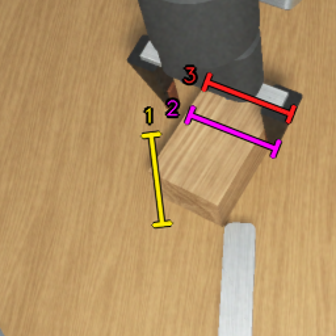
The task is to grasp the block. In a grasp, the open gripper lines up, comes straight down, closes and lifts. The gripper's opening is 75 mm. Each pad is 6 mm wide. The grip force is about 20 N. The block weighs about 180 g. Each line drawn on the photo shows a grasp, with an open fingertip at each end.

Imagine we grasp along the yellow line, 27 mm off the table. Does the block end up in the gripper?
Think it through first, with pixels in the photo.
Open fingertips: (151, 135) and (162, 224)
Way in: clear.
The fingers overlap it by 19 mm from their tips.
They meet a corner or a slope.
That's too steep for friction to hold.
Answer: No.
